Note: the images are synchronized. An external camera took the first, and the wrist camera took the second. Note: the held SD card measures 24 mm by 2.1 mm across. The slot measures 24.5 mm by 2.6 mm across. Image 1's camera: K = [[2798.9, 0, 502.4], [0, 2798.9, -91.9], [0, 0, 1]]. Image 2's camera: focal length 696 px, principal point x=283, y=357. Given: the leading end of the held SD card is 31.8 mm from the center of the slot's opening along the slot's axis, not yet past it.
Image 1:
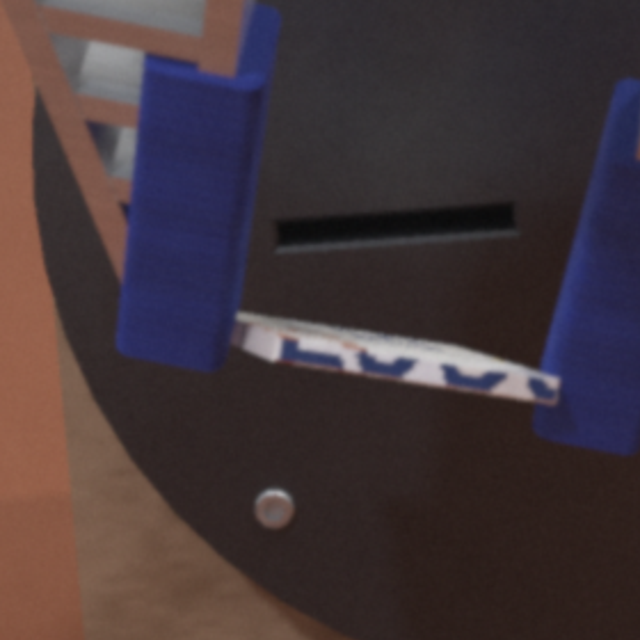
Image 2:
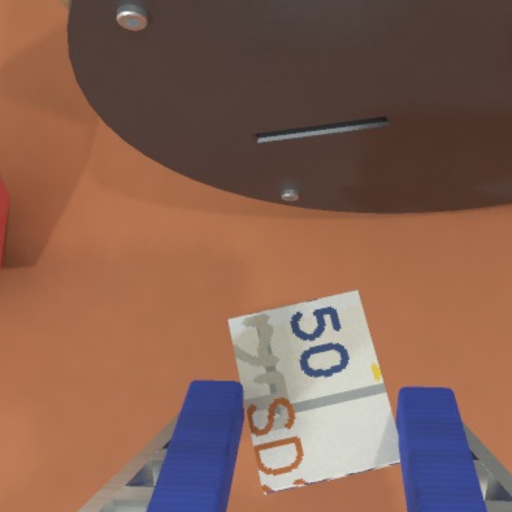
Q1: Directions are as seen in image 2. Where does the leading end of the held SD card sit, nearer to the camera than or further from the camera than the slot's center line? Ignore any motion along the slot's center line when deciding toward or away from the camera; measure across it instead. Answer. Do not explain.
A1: Further

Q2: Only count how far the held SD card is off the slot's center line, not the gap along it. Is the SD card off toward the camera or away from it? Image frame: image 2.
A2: away

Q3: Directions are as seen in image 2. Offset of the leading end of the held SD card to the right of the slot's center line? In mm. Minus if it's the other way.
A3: -4.3

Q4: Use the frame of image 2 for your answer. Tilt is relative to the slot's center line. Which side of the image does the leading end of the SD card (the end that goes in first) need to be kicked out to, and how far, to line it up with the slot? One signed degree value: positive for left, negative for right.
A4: -13°

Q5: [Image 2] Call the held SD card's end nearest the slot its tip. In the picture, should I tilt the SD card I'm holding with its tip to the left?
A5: No

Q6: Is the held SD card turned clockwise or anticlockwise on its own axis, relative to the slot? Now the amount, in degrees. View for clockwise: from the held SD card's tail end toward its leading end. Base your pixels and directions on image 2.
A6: 16 degrees clockwise

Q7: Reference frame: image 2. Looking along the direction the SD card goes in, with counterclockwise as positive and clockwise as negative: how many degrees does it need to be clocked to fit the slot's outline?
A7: 16°

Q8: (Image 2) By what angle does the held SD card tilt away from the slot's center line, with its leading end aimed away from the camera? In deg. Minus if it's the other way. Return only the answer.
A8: 13

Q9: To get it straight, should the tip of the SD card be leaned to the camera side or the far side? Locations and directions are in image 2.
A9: Lean it 13° to the camera side.

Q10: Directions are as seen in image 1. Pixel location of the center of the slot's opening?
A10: x=395, y=227

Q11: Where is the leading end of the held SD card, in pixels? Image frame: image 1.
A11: x=329, y=338

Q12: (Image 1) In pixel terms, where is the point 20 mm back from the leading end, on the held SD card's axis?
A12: x=382, y=357

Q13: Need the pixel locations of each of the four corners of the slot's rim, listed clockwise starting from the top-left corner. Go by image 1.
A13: x=276, y=224, x=513, y=206, x=515, y=230, x=278, y=248

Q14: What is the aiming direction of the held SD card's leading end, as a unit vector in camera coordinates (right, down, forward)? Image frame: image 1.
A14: [-0.28, 0.07, 0.96]

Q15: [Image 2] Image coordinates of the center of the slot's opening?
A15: x=319, y=129

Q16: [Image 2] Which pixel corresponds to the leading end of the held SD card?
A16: x=292, y=306

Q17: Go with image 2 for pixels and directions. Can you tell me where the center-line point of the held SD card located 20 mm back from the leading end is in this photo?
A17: x=317, y=409

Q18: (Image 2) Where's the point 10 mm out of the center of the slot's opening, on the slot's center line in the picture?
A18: x=318, y=182

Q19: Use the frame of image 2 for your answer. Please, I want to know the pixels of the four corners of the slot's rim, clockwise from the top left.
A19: x=253, y=135, x=385, y=117, x=387, y=124, x=258, y=141

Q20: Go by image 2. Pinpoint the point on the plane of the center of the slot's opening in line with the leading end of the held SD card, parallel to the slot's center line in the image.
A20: x=295, y=140

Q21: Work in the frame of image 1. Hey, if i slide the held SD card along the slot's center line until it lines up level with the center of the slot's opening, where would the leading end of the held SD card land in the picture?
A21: x=345, y=258

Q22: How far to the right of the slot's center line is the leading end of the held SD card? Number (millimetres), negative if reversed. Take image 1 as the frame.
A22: -5.2

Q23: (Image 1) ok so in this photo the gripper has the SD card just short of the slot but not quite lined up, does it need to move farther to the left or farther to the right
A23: farther to the right

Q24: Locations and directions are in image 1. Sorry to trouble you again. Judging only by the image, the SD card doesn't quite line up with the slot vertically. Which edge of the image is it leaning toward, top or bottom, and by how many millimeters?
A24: Bottom, 3.3 mm

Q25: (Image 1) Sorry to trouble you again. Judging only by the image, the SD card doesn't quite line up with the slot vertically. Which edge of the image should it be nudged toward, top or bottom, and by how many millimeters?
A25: Top, 3.3 mm
